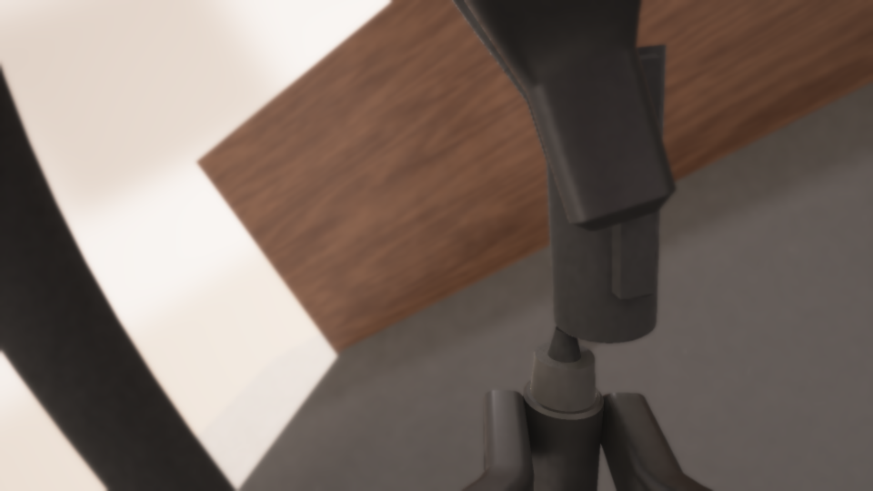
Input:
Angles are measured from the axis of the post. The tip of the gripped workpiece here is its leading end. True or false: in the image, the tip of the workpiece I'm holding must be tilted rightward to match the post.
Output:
False

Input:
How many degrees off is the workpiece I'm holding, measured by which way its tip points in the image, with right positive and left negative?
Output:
4°

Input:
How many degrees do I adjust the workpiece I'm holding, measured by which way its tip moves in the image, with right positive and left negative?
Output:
-4°

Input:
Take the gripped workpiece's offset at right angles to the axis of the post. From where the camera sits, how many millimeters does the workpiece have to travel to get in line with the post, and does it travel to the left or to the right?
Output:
6 mm, to the left

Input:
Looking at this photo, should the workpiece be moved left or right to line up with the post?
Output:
It should be moved left.

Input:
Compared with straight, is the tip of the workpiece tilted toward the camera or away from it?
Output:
The tip is tilted 4° away from the camera.

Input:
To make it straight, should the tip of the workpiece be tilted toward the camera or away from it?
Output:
The tip should be tilted 4° toward the camera.
